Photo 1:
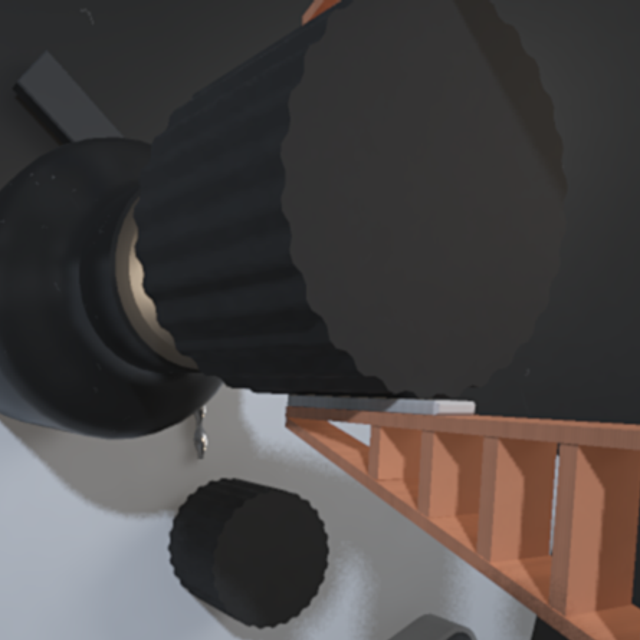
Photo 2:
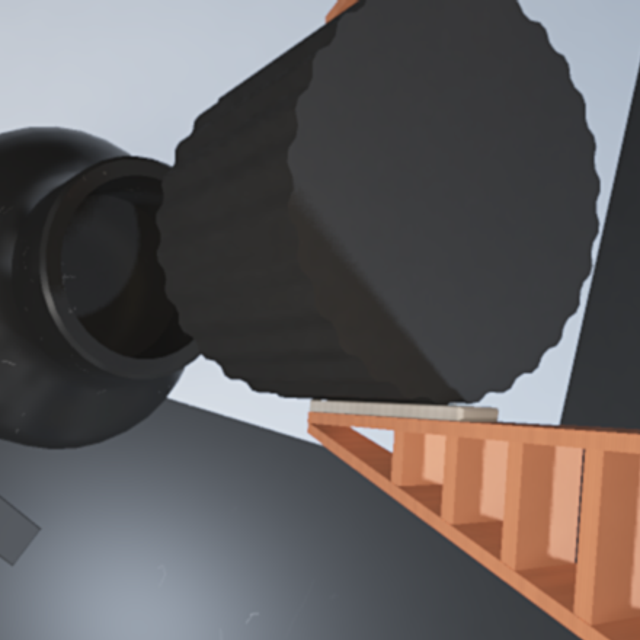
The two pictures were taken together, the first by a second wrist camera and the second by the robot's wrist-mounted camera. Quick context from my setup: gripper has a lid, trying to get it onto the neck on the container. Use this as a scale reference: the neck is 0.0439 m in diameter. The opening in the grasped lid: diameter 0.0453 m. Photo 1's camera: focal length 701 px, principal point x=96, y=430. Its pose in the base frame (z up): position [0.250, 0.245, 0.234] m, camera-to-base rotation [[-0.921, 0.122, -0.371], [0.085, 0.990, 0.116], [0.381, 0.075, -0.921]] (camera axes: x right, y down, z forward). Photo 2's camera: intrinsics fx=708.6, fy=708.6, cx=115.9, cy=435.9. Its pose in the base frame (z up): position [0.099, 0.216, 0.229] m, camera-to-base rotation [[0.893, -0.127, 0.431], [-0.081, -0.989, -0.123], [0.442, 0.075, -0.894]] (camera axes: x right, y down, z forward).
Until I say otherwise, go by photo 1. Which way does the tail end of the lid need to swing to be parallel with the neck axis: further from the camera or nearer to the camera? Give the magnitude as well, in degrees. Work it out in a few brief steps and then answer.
Leading end at x=268, y=239
30 mm back along its center line: x=428, y=197
If it were straight, that would be at x=416, y=196
The difference has a component of 11.3 px further from the camera
At about 6.11 px/mm, that's 11.3 / 6.11 = 1.8 mm
Its tail end leans asin(1.8 / 30) = 3° that way, so its leading end points nearer to the camera
Answer: 3 degrees nearer
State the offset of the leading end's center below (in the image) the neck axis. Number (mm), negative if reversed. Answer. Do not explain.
-2.4
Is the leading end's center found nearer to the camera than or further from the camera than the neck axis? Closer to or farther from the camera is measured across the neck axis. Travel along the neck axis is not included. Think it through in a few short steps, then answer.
Photo 1: leading end at x=268, y=239, neck at x=205, y=270
Photo 2: leading end at x=296, y=242, neck at x=145, y=268
Let g be the gap along the axis, d the offset away from photo 1's camera, and s the offset downward in photo 1
s ≈ -2.4 mm
In photo 1 it looks 10.7 mm out along the axis: 0.53 g + 0.85 d + 0.01 s = 10.7
In photo 2 it looks 24.5 mm out along the axis: 0.49 g - 0.87 d + 0.02 s = 24.5
Solving: g = 34.4 mm, d = -8.8 mm
Answer: Nearer
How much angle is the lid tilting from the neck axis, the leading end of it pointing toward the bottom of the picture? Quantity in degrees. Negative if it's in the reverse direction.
-1
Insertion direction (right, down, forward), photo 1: [-0.38, -0.08, 0.92]
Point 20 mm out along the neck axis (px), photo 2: x=200, y=252
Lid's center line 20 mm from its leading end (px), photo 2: x=387, y=216
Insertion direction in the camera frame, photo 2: [-0.44, -0.07, 0.89]
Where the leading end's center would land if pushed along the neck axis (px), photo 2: x=184, y=271
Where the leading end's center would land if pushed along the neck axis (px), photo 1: x=167, y=268
